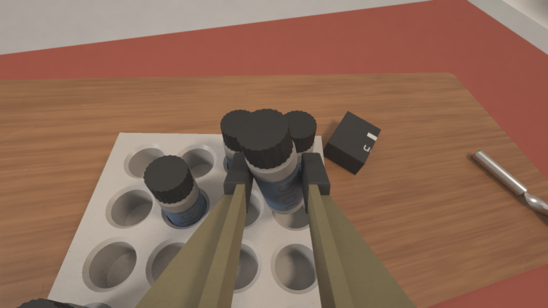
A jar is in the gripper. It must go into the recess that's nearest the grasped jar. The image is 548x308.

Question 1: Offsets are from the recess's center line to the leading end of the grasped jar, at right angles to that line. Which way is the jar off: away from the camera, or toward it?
toward

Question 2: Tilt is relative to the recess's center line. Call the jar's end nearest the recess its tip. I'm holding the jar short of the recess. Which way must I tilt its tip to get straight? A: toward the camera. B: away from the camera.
A

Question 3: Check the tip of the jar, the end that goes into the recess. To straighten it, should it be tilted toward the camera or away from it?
Toward the camera

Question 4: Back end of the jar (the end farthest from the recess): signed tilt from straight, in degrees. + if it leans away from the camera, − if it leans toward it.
-2°

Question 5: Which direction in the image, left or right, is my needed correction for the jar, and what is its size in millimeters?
Right, 5.5 mm

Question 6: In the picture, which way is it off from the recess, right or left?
left

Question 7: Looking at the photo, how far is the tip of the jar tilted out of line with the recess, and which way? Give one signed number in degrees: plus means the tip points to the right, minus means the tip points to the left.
11°

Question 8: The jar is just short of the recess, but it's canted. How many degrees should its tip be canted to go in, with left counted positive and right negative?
+11°

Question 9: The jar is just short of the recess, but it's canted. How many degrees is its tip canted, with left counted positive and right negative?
-11°
